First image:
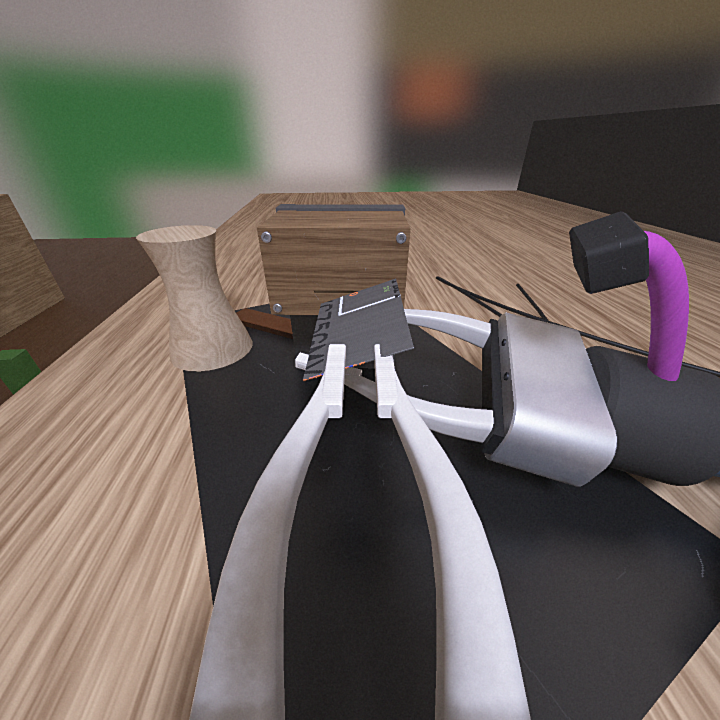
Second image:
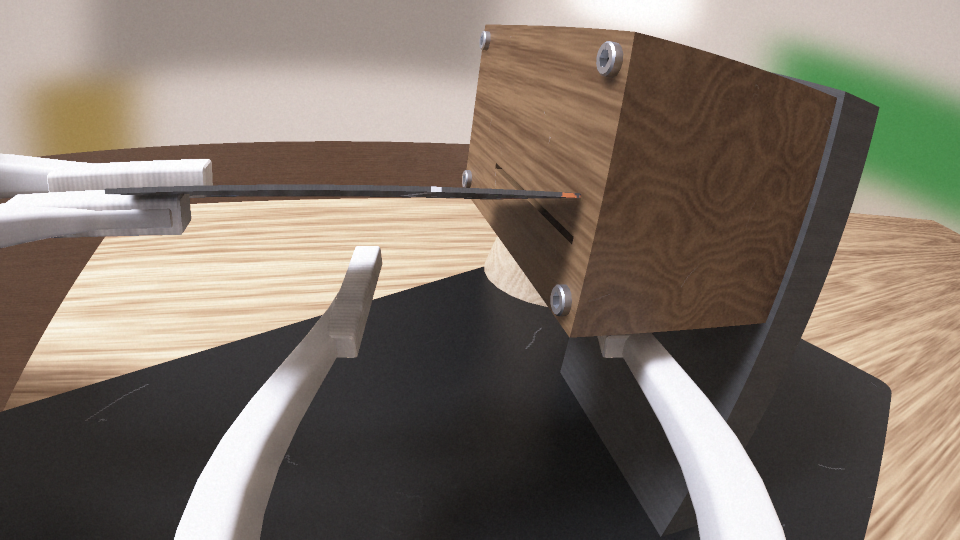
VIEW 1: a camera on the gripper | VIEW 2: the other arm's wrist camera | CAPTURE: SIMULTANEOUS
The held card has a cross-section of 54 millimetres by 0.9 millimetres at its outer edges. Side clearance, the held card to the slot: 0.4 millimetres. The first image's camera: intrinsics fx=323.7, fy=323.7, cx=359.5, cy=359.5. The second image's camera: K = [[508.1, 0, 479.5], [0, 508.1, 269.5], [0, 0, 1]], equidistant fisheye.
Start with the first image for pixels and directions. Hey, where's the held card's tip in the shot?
x=357, y=291
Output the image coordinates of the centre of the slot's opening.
x=353, y=291
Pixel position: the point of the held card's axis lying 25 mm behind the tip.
x=357, y=307
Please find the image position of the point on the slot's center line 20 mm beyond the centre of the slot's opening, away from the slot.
x=352, y=304
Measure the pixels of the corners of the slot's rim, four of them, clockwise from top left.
x=314, y=290, x=393, y=291, x=393, y=293, x=314, y=292
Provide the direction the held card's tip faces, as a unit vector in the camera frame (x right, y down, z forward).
[0.00, -0.56, 0.83]
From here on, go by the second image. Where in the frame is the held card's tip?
x=526, y=196
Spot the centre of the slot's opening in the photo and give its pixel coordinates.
x=526, y=195
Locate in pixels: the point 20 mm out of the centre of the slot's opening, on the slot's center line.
x=446, y=192
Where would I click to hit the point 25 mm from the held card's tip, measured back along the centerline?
x=422, y=193
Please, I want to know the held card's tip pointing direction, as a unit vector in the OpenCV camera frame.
[0.95, -0.01, 0.30]
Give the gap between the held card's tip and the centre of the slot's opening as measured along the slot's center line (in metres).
0.0012
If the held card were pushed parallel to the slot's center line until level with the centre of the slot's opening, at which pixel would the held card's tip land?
x=531, y=197
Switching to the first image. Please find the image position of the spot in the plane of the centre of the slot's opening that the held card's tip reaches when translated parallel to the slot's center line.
x=357, y=291
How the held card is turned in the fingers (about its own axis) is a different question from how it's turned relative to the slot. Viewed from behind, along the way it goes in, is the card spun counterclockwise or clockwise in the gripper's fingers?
counterclockwise
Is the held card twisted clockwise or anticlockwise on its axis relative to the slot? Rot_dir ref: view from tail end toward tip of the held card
Anticlockwise
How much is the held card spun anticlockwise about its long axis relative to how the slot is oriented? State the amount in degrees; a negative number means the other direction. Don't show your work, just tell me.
20
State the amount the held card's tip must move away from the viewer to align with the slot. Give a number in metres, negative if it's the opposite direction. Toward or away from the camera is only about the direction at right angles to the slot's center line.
0.0008
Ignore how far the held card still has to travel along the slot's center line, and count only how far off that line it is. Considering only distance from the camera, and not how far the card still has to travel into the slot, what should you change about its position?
Move it farther from the camera
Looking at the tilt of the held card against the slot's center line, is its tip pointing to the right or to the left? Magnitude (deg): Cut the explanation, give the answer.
1° left
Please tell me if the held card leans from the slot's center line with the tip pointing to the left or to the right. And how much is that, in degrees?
1° left
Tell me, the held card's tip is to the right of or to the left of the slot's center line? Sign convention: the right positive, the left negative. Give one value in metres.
0.0027
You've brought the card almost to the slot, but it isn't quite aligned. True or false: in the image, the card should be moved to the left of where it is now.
True
